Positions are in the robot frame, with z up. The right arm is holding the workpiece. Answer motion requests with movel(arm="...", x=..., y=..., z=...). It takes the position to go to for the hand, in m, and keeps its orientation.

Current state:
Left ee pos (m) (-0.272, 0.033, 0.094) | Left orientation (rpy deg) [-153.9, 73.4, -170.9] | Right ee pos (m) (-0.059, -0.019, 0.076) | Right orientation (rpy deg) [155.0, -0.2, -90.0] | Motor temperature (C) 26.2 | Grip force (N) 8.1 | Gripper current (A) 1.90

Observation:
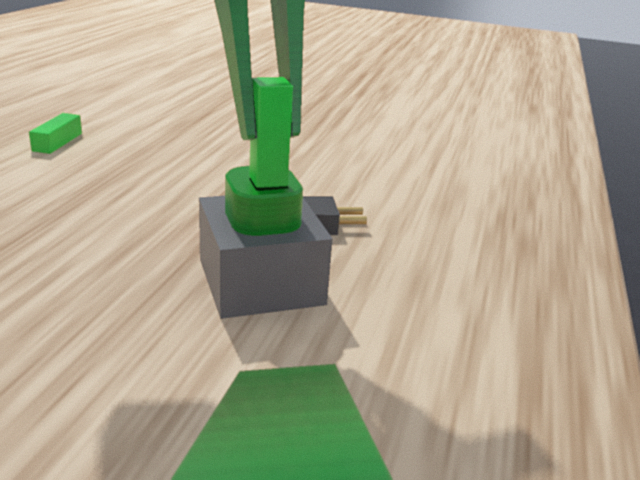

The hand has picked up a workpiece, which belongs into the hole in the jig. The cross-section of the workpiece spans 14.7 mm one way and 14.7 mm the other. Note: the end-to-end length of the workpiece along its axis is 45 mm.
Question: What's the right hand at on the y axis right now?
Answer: -0.019
